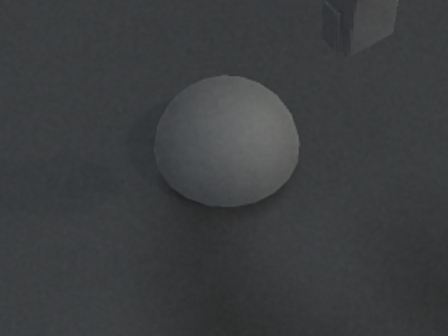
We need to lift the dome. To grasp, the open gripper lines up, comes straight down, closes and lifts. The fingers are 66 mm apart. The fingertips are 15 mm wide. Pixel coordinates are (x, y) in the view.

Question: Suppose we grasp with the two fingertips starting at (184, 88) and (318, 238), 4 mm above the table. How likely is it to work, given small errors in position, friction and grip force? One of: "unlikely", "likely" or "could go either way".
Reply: likely
